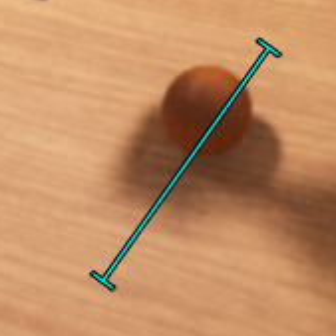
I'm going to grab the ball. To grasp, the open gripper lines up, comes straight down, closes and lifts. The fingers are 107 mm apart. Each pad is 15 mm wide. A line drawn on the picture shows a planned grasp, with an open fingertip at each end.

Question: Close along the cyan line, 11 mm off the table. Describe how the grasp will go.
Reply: It's held firmly, and lifts cleanly.
